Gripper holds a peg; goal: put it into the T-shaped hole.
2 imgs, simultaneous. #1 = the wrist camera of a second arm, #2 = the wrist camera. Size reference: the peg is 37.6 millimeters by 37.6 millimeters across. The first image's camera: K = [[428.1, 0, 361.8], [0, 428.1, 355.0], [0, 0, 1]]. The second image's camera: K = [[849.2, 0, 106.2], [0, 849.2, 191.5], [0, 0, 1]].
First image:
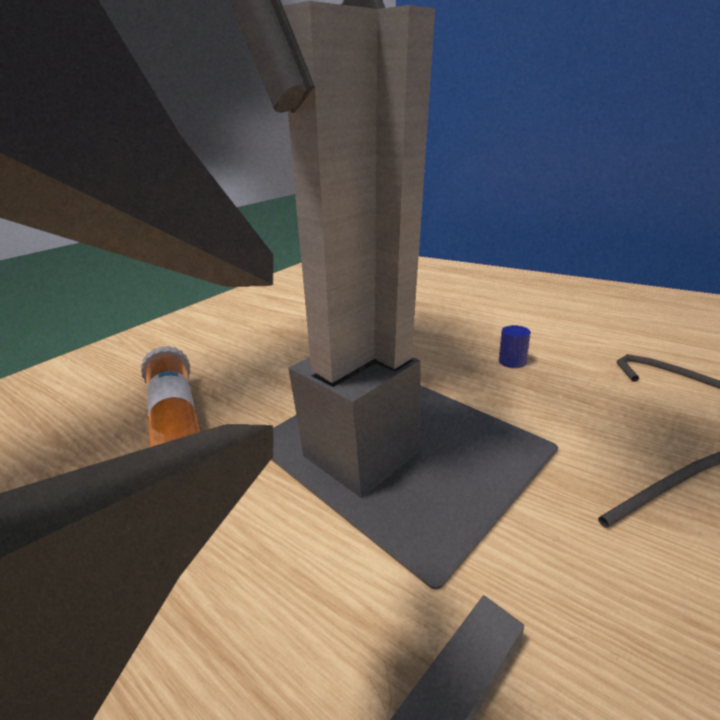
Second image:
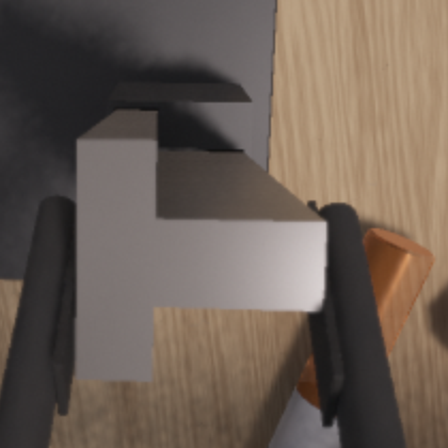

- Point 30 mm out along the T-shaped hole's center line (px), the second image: (178, 196)
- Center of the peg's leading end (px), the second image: (179, 174)
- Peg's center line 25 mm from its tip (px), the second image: (181, 185)
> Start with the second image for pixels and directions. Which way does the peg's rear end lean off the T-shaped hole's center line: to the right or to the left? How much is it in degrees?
1.0 deg right
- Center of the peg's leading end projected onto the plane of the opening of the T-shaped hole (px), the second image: (179, 172)
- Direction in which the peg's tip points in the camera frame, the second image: [0.06, -0.13, 0.99]
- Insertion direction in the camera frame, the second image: [0.08, -0.23, 0.97]
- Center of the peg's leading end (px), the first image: (353, 358)
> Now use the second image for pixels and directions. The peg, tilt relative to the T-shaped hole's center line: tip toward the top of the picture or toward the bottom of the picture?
Down
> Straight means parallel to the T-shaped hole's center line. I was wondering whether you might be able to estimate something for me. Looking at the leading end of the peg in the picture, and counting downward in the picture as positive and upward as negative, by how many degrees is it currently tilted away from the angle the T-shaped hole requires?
+5.7°
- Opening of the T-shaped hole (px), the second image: (178, 173)
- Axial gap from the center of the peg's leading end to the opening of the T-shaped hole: 3.1 mm
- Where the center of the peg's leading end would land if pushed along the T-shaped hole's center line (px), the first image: (353, 364)
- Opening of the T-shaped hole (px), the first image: (353, 363)
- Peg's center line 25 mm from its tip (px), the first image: (351, 308)
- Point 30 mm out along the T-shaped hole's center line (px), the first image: (348, 302)
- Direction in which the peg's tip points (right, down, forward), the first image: [0.01, 0.84, 0.55]
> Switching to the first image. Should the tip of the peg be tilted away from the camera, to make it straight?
No
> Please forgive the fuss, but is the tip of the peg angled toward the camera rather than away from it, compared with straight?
No
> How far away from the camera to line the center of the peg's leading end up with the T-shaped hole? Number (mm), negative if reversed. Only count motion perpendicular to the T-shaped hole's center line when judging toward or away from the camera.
0.4
